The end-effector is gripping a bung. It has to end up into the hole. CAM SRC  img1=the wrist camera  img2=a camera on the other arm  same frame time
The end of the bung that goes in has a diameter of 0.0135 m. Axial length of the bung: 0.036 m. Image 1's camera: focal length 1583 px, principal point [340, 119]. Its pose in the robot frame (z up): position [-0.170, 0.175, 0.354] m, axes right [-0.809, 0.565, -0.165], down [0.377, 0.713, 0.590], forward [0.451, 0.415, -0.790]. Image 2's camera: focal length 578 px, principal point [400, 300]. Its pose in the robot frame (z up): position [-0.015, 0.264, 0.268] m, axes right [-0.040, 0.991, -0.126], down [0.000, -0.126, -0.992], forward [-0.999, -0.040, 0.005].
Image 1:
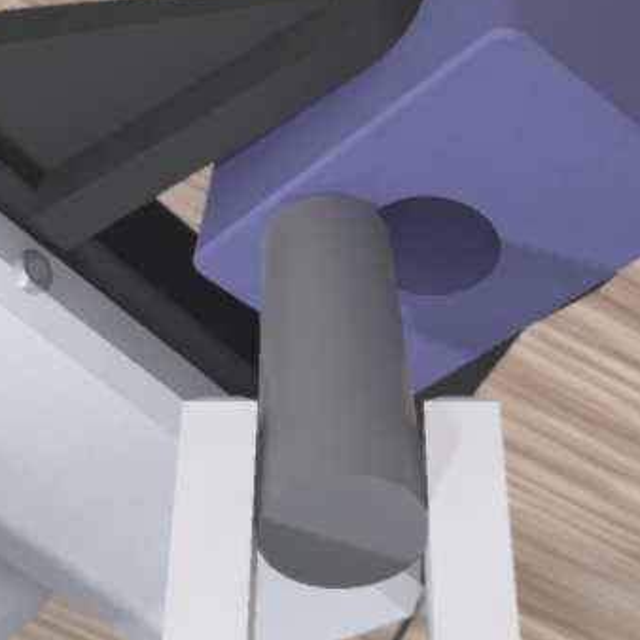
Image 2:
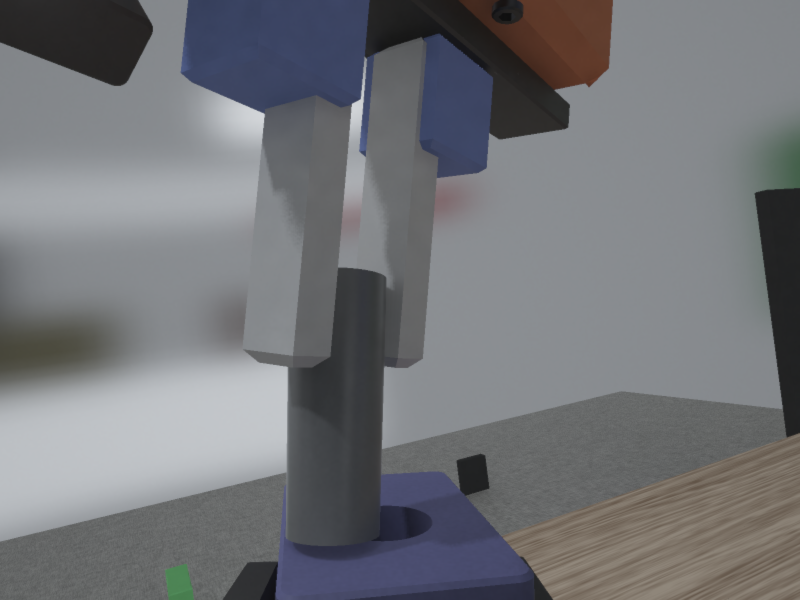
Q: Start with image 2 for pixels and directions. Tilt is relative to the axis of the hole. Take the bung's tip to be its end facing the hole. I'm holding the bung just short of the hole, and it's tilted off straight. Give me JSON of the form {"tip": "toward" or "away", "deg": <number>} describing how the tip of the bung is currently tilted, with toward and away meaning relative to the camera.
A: {"tip": "toward", "deg": 9}
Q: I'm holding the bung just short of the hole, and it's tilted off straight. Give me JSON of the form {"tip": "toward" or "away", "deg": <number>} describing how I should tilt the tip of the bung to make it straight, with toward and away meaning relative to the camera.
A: {"tip": "away", "deg": 9}
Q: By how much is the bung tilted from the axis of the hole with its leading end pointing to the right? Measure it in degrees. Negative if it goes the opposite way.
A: -1
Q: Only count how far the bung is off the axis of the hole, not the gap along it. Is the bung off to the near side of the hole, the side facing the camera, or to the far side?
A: near
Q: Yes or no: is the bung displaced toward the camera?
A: Yes
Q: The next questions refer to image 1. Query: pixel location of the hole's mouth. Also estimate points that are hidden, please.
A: [429, 247]
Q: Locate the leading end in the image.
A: [326, 244]
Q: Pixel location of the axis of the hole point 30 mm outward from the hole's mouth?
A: [413, 501]
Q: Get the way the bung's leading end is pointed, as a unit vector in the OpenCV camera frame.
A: [-0.05, -0.60, 0.80]
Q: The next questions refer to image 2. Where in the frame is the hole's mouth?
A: [384, 521]
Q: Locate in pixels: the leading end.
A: [333, 534]
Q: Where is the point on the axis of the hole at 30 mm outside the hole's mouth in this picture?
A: [382, 321]
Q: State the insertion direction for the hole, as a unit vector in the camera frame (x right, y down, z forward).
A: [0.01, 1.00, -0.01]
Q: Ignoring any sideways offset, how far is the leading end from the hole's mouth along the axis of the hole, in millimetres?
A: 1.1 mm
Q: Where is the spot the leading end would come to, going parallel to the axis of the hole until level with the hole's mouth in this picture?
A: [333, 542]
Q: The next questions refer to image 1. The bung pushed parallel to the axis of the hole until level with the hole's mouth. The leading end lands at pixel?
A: [327, 235]
